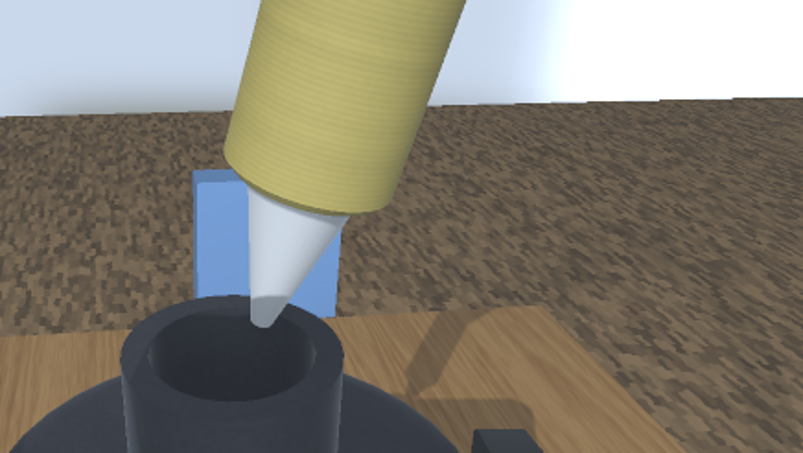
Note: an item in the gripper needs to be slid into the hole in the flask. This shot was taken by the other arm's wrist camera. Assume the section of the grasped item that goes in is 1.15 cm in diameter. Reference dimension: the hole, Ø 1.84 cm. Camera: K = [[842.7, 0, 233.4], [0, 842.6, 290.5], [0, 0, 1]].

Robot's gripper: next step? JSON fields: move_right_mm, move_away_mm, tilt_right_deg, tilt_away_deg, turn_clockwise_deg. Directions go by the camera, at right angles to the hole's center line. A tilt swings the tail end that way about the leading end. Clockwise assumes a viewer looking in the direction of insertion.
{"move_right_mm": -3.1, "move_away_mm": 1.2, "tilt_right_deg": -14, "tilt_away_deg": 1, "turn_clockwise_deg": 0}
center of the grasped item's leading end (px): (261, 321)
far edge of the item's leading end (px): (261, 315)
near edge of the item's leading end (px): (261, 327)
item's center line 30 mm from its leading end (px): (347, 45)
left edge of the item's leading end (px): (250, 319)
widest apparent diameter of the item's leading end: 22 px
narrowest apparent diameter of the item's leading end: 11 px
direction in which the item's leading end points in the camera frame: [-0.24, 0.83, 0.50]
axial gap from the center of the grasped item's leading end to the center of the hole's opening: 4.6 mm
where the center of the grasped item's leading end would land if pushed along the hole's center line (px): (260, 357)
